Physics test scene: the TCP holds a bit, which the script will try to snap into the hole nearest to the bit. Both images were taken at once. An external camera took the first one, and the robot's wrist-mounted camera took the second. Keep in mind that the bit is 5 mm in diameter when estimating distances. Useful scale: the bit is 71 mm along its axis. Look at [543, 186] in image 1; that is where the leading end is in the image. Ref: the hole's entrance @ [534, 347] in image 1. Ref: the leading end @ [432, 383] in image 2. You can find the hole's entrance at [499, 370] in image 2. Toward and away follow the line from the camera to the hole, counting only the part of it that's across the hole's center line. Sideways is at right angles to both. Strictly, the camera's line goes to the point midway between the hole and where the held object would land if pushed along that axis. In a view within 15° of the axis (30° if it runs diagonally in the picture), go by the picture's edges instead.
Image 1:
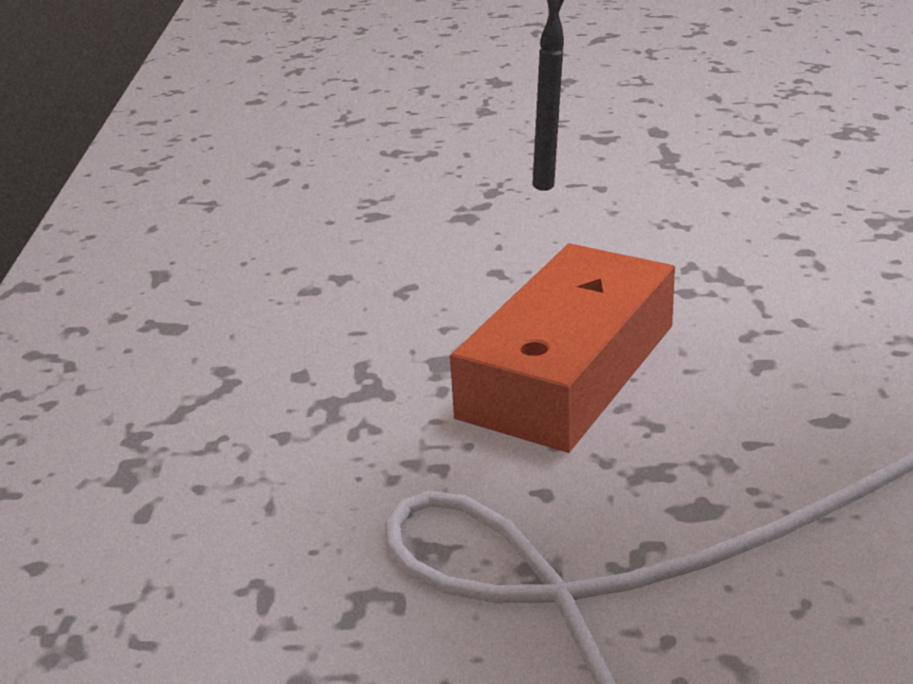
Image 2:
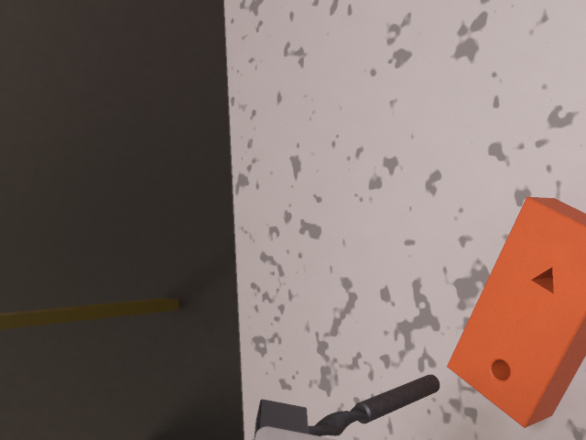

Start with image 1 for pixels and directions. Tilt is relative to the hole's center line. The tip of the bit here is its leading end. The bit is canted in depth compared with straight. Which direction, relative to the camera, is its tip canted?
Away from the camera
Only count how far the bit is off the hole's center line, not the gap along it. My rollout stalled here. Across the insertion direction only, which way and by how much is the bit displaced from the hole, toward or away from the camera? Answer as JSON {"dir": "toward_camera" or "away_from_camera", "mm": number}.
{"dir": "away_from_camera", "mm": 3.3}
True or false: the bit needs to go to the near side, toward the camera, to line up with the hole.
True
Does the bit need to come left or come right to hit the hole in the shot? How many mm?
Left, 2.9 mm
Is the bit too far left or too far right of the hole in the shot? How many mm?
Right, 2.9 mm
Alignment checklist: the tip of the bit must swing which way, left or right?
right
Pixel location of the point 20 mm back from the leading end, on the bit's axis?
[548, 103]
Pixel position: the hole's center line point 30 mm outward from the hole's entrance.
[531, 235]
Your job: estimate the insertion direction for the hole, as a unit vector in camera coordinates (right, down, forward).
[0.05, 0.85, 0.53]
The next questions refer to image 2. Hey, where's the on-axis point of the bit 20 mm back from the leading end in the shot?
[390, 401]
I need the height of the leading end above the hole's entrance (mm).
40.3
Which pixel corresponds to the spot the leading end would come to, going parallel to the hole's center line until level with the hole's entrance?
[508, 361]
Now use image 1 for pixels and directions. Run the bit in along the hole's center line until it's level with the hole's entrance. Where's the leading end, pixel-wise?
[546, 339]
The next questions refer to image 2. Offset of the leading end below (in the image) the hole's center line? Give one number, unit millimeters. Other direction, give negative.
-1.9
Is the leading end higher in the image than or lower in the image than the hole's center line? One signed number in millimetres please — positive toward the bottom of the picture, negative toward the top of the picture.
-1.9
